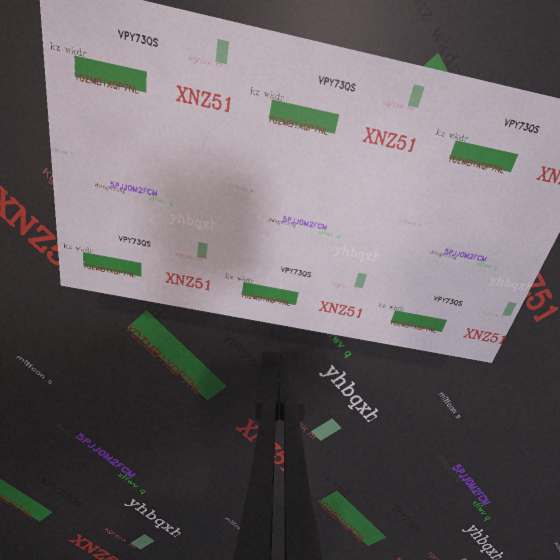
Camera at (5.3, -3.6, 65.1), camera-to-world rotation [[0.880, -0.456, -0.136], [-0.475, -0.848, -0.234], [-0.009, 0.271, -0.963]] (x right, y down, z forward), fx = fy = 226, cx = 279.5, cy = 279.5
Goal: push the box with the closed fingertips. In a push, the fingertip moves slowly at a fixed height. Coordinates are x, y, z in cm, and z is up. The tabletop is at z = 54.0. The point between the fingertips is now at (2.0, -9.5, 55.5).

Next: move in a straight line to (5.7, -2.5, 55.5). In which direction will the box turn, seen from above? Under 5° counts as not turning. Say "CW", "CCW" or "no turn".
CW

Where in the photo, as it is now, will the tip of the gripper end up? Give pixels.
(279, 185)

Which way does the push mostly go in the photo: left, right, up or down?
up

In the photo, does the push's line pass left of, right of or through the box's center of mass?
Left of it

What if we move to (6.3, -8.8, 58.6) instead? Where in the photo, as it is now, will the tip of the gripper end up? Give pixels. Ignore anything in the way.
(386, 346)
